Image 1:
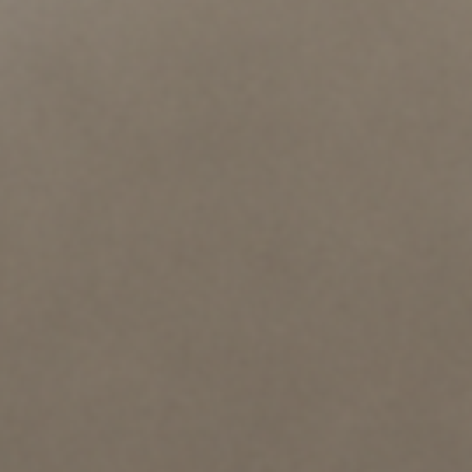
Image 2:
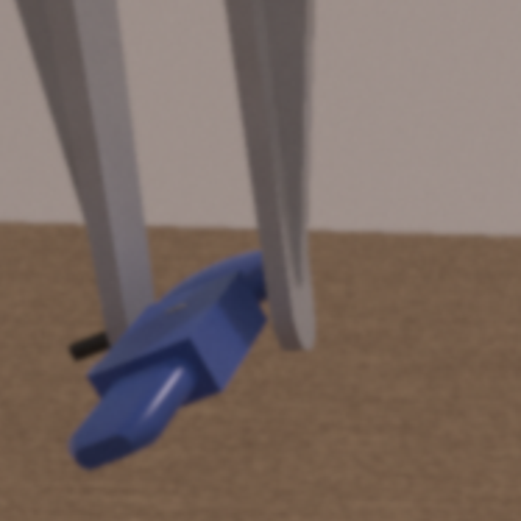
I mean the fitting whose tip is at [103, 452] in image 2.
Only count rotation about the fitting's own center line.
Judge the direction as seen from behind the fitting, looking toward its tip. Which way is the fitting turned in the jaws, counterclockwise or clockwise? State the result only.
clockwise

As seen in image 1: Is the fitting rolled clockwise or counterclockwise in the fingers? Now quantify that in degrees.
clockwise, 17°

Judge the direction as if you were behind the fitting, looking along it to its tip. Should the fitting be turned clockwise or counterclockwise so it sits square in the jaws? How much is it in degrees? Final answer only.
counterclockwise, 17°
